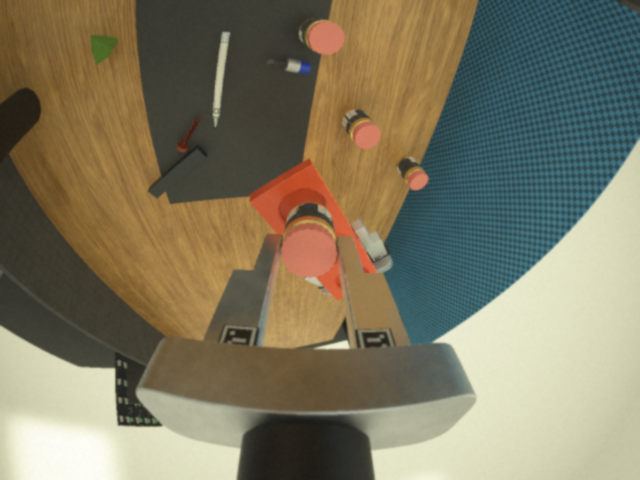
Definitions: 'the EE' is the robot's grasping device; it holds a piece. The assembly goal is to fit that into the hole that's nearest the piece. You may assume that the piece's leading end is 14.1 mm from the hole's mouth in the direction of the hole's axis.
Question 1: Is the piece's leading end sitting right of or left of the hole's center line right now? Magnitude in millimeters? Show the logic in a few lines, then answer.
Leading end at (309, 222), hole at (303, 210)
Gap along the axis ≈ 14.1 mm
Pushed straight in, it lands at (307, 214)
Its miss has a component of 3.8 px right
Scale that way ≈ 1.02 px/mm
Offset = 3.8 / 1.02 = 3.7 mm
So: right, 3.7 mm
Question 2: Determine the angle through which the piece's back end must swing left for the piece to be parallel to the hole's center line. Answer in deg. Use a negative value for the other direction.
-6
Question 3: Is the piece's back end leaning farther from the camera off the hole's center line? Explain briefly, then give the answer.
If it were straight, the piece would be seen about 36° from end-on
It's seen about 23° from end-on
Its back end leans 36 - 23 = 13° closer to the camera, so its leading end points farther from the camera
So: no
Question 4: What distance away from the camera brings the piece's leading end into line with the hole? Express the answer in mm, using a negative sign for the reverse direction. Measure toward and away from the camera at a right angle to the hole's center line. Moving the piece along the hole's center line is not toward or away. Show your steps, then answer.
Leading end at (309, 222), hole at (303, 210)
Gap along the axis ≈ 14.1 mm
Pushed straight in, it lands at (307, 214)
Its miss has a component of 4.5 px farther from the camera
Scale that way ≈ 0.84 px/mm
Offset = 4.5 / 0.84 = 5.4 mm
So: -5.4
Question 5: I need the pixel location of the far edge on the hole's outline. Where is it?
(307, 228)
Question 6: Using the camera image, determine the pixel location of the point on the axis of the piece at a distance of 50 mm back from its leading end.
(309, 247)
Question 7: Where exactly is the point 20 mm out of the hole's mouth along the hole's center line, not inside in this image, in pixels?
(305, 222)
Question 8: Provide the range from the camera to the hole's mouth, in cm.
25.1 cm
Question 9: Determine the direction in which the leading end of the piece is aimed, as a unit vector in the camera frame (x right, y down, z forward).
[-0.03, -0.45, 0.89]
